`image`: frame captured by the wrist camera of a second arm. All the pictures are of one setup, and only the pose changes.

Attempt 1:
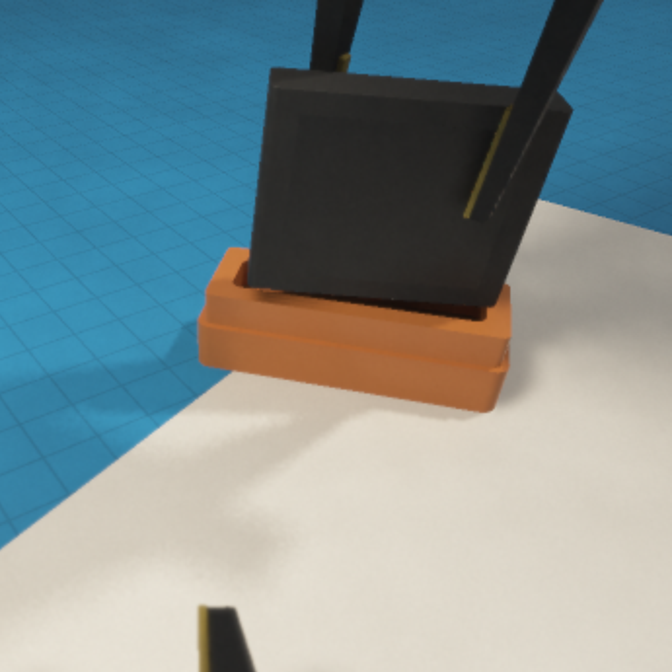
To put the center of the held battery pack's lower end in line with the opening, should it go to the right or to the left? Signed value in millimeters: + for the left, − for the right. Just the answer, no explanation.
2.8
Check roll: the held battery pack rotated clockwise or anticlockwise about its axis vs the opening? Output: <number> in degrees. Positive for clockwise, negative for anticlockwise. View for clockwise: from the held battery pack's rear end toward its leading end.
-13
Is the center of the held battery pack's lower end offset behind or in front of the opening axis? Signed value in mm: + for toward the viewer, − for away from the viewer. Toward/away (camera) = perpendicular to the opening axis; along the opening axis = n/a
0.8
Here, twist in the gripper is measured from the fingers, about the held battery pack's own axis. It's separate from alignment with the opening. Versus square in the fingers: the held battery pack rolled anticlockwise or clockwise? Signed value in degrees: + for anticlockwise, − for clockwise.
28
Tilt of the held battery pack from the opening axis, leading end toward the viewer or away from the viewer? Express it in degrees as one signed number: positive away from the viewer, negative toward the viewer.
0
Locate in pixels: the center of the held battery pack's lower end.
(369,284)
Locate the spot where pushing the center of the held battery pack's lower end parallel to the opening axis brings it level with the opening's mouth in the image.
(368,291)

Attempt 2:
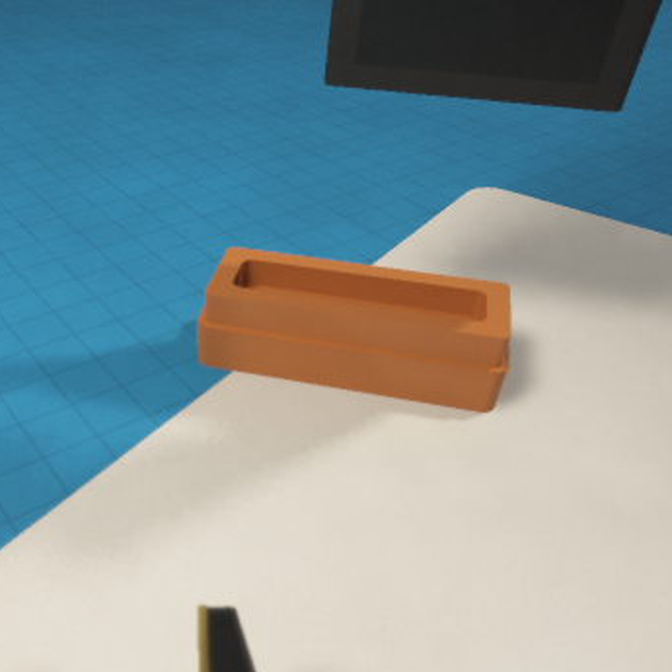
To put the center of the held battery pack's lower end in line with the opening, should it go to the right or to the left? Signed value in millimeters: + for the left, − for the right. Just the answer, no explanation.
16.5
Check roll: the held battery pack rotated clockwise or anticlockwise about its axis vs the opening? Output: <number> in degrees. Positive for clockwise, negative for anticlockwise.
1
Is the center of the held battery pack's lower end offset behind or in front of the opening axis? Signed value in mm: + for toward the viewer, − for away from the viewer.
-12.2
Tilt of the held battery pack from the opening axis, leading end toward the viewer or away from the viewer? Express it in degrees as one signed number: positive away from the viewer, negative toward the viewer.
0
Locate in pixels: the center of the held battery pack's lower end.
(467,89)
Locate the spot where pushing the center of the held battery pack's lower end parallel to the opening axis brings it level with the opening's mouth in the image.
(424,274)

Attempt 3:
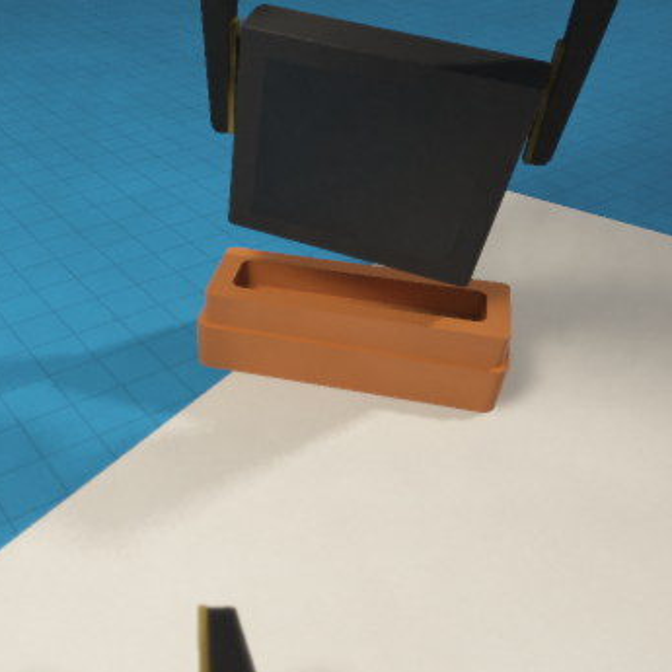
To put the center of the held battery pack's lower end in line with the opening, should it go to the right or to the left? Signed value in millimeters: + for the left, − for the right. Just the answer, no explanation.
-4.2
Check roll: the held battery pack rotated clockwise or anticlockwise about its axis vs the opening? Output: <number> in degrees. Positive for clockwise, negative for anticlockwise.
7
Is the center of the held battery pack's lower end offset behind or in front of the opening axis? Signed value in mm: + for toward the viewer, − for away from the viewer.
-4.8
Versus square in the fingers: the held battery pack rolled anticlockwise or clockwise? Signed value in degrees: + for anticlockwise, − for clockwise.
-7
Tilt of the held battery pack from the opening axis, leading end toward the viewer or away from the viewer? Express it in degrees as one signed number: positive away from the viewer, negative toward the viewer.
7
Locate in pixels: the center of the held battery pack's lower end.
(349,240)
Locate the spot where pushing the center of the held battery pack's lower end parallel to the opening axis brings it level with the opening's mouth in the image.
(343,278)

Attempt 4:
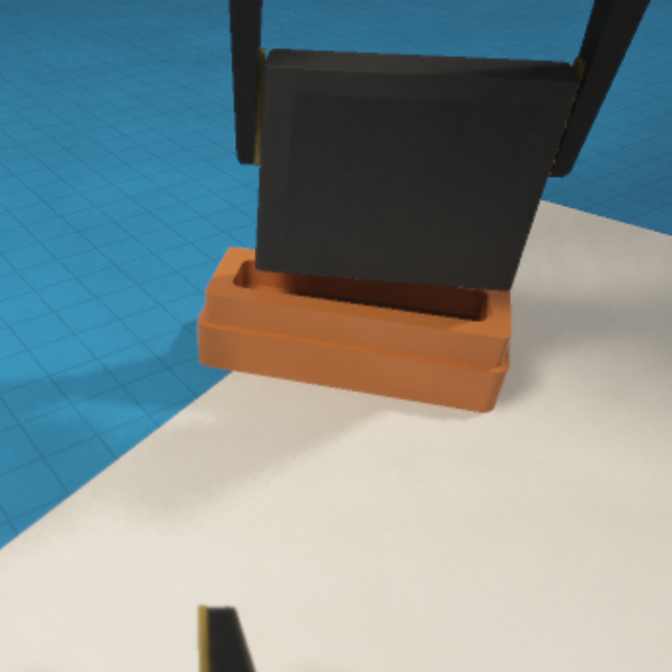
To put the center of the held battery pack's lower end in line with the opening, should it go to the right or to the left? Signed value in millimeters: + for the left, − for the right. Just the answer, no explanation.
4.7
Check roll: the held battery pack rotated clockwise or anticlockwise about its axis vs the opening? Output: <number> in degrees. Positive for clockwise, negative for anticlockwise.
-6
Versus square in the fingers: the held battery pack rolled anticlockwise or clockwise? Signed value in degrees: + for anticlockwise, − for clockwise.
-3
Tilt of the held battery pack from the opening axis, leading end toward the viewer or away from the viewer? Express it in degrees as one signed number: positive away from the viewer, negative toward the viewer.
0
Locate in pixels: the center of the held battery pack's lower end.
(380,268)
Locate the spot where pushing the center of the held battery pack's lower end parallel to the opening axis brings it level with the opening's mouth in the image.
(376,290)

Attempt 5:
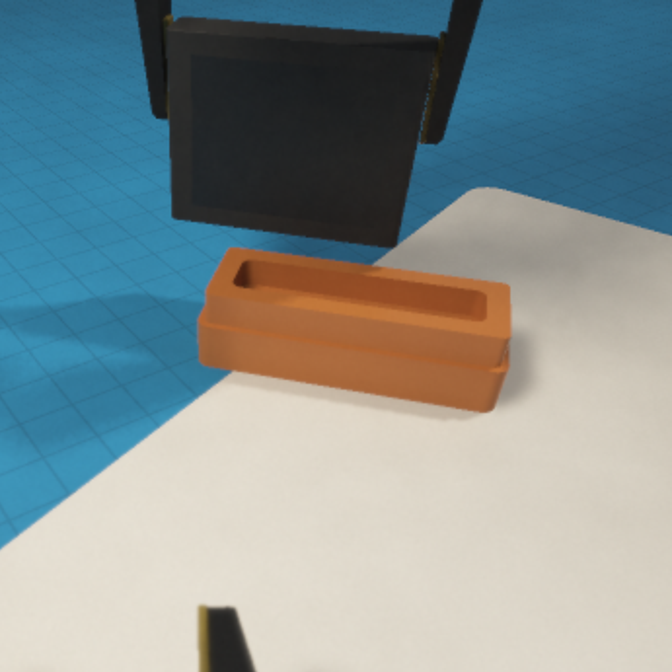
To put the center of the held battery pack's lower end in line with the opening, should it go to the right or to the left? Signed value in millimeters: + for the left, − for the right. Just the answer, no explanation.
-22.2
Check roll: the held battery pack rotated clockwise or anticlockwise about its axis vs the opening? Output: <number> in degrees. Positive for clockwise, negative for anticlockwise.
0
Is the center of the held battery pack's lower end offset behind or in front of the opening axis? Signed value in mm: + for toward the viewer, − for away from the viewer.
-22.1
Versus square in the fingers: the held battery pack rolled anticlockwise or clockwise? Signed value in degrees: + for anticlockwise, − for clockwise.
0
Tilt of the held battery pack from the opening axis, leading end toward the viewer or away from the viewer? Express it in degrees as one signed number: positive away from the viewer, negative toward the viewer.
0
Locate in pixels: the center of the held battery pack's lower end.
(284,223)
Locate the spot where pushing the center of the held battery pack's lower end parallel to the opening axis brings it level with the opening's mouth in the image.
(282,243)

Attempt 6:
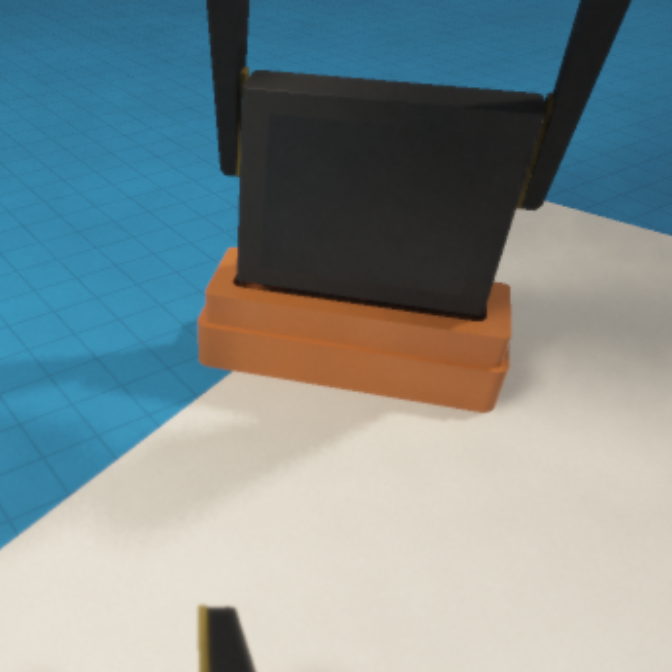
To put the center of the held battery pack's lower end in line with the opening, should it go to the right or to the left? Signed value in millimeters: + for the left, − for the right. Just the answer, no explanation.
0.0
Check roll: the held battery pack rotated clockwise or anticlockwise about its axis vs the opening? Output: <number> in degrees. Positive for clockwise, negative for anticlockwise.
0
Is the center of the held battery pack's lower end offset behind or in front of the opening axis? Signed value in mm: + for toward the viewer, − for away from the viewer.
0.0
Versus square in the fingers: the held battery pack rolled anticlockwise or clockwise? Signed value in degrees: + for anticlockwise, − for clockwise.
0
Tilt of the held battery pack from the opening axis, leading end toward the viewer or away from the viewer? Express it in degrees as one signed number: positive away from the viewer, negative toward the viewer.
0
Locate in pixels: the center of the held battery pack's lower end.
(358,285)
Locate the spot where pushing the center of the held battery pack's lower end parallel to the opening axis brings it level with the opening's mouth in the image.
(358,288)

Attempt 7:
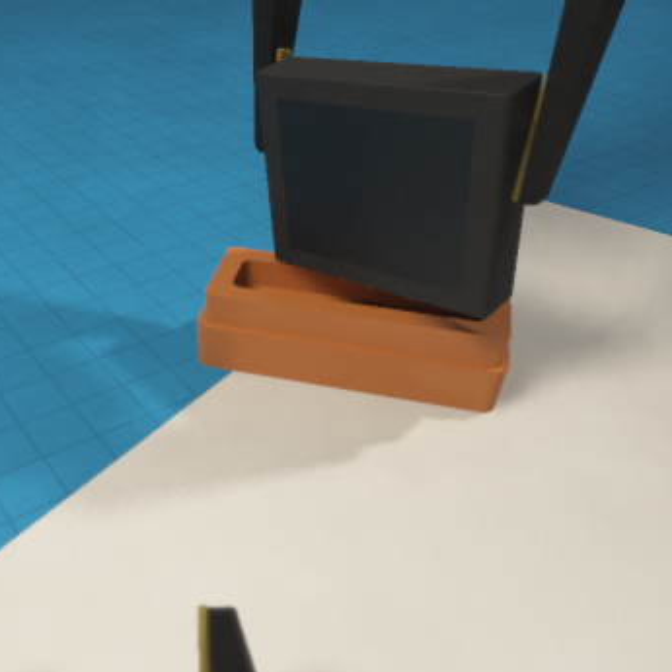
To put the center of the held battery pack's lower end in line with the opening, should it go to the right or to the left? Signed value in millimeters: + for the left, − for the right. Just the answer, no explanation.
5.8
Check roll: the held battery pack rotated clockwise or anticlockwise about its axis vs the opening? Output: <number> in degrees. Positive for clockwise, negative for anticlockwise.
28
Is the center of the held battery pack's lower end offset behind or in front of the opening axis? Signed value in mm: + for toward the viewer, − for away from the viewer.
0.8
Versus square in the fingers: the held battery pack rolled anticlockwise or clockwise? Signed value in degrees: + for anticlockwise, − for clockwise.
-1
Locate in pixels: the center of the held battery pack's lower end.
(383,274)
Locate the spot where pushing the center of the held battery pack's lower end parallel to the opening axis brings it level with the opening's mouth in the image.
(380,293)

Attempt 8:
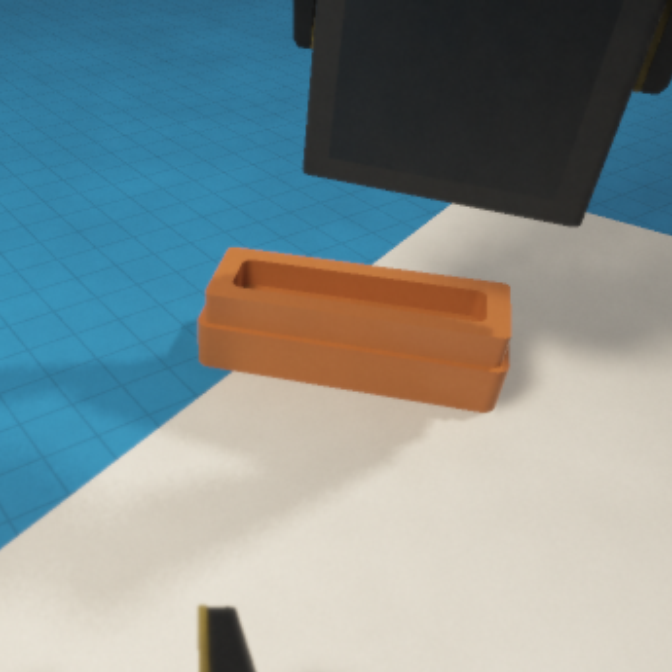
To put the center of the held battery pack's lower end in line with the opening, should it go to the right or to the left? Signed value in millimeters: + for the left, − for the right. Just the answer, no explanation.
14.7
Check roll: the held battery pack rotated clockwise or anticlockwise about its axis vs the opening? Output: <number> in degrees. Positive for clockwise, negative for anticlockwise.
11
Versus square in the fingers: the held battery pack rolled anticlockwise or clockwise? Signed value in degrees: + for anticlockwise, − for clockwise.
0
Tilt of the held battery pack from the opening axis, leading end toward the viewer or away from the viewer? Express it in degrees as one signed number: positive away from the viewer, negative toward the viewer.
2
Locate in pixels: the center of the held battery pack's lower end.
(438,187)
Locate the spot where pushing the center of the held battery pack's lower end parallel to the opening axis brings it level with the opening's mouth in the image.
(414,296)
